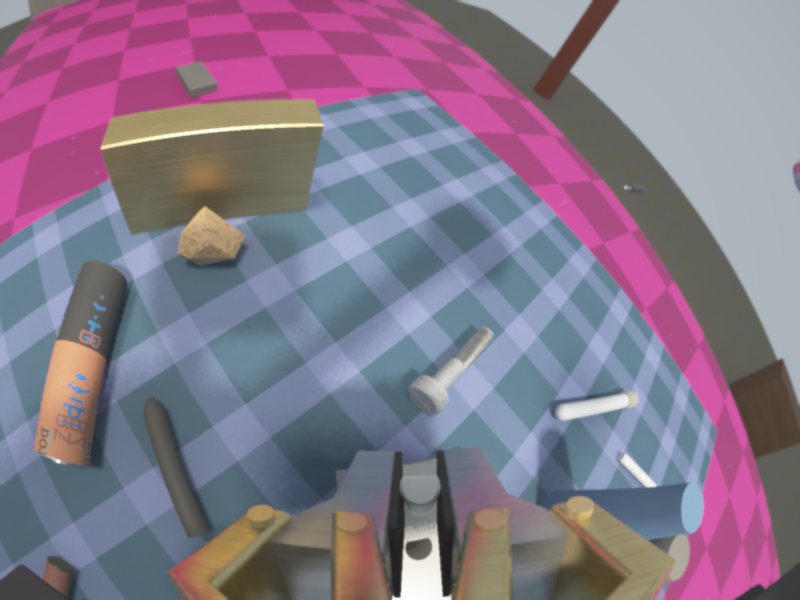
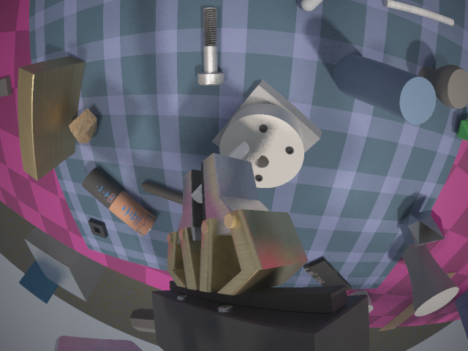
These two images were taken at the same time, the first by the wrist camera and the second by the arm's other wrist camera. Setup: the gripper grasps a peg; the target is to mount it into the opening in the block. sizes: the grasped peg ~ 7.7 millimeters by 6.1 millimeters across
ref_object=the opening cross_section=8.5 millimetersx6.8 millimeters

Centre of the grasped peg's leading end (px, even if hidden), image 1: [420, 504]
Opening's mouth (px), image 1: [419, 547]
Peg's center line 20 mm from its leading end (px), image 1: [420, 498]
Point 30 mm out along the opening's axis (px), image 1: [451, 568]
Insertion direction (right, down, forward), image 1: [-0.20, 0.47, 0.86]
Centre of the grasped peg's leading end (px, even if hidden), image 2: [243, 146]
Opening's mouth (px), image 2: [261, 161]
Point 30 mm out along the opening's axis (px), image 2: [253, 196]
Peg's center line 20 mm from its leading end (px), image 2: [224, 166]
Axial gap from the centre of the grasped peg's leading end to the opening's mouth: 2 mm
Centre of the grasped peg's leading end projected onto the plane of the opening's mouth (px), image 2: [244, 144]
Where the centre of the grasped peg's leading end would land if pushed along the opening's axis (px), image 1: [418, 504]
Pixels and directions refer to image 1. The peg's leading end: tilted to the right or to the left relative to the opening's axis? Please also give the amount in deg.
14 degrees right
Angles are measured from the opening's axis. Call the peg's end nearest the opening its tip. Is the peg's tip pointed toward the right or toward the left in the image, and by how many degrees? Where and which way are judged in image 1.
Toward the right, 14°
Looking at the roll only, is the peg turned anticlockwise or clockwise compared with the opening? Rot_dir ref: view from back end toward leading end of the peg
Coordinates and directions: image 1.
Clockwise
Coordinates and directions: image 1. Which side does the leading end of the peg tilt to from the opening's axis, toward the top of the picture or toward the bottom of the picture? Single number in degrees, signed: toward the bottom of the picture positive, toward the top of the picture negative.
9
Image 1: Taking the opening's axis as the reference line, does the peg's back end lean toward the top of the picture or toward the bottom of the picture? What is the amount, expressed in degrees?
9 degrees up
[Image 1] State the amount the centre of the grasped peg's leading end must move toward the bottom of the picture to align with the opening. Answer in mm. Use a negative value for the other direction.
14
